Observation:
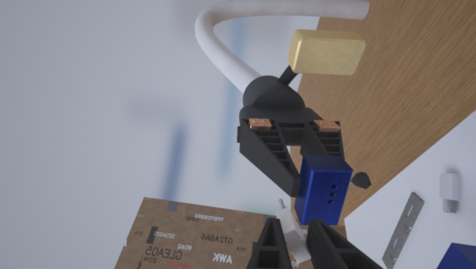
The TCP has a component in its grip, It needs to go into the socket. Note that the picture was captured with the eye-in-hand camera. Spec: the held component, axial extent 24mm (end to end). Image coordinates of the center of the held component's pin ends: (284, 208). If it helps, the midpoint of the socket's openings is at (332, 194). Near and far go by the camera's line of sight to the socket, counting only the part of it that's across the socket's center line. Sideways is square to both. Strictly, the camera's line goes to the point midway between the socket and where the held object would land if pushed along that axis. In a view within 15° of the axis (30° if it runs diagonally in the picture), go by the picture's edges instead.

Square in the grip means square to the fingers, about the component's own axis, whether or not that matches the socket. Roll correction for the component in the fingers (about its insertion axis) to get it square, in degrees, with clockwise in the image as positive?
31°

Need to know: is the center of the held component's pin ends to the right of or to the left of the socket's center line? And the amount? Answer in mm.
25 mm left

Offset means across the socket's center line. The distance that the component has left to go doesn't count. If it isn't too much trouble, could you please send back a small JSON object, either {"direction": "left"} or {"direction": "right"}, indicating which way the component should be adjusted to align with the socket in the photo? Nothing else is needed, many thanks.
{"direction": "right"}

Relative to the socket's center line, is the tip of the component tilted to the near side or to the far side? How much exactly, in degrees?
5° to the far side

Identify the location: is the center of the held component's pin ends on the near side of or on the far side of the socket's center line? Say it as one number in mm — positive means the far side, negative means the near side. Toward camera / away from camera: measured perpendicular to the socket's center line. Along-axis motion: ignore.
-14

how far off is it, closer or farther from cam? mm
closer, 14 mm

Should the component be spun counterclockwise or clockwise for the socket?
Clockwise

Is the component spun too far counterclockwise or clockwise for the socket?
Counterclockwise

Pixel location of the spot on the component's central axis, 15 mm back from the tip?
(291, 230)

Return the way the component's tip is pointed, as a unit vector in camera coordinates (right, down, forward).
[0.00, -0.31, 0.95]

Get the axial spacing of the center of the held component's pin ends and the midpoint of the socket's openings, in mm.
11

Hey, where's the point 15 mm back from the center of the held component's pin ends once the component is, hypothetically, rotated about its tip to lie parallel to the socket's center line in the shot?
(292, 232)

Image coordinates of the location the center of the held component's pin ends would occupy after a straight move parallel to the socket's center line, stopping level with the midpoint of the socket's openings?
(280, 193)
